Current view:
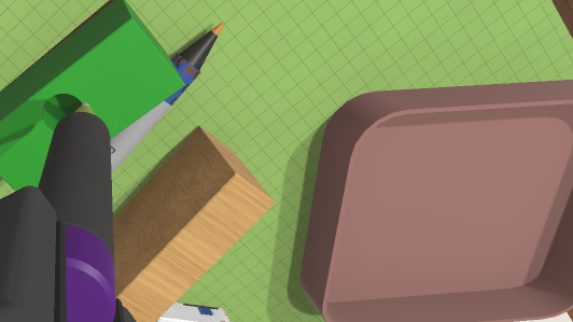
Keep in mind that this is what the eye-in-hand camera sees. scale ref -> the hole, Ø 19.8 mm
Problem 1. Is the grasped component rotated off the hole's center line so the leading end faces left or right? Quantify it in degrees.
4° right
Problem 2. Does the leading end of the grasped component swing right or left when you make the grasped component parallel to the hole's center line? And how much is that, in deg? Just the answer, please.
4° left
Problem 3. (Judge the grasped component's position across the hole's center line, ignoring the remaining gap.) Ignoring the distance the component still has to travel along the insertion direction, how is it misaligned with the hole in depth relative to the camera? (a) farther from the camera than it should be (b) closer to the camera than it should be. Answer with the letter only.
b
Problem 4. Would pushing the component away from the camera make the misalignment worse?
No
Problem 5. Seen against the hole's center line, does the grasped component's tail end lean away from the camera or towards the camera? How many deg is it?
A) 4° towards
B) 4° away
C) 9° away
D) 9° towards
D
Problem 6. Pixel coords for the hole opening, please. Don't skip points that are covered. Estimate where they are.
(63, 113)
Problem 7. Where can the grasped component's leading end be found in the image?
(85, 105)
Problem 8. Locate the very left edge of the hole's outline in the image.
(41, 114)
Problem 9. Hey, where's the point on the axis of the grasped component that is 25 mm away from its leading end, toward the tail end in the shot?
(83, 124)
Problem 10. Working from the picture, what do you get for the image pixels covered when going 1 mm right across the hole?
2.2
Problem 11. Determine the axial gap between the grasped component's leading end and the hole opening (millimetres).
22
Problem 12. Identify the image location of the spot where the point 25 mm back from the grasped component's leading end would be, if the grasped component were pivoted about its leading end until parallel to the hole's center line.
(88, 133)
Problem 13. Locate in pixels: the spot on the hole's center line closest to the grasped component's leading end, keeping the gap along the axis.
(63, 136)
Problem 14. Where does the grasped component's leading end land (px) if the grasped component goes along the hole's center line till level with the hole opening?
(83, 84)
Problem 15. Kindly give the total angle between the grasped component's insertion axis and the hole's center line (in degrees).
10
